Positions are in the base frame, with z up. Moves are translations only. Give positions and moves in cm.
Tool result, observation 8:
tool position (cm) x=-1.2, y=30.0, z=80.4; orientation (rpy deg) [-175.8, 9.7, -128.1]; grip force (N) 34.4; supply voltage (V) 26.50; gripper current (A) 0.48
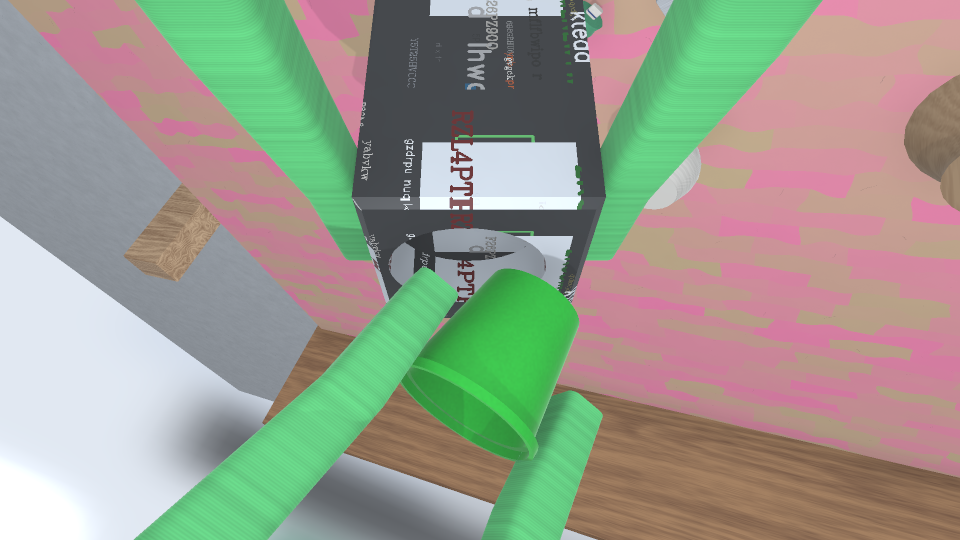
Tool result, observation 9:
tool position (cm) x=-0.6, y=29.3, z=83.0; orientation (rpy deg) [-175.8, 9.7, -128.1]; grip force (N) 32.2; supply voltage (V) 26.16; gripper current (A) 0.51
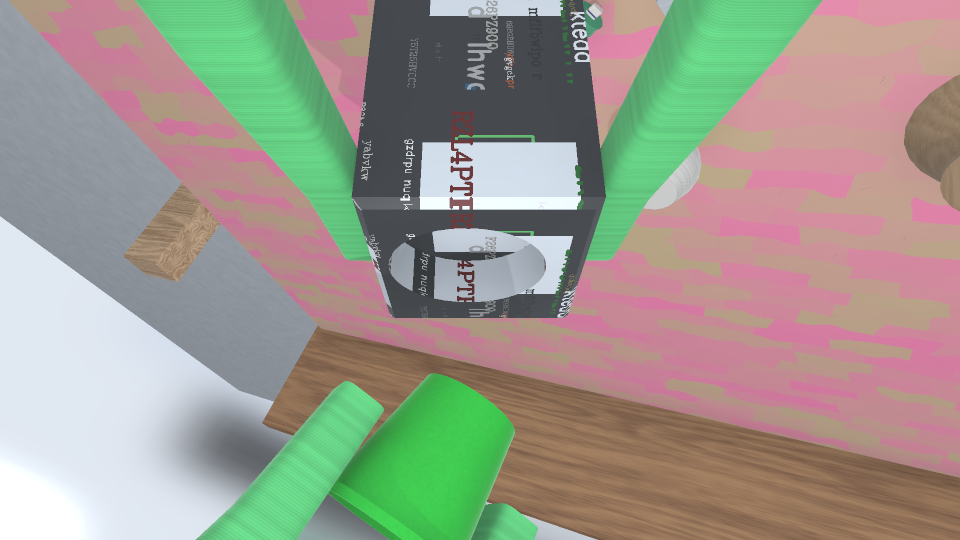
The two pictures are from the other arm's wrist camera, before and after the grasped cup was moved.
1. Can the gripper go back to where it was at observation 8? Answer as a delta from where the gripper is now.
x=-0.6, y=0.7, z=-2.6
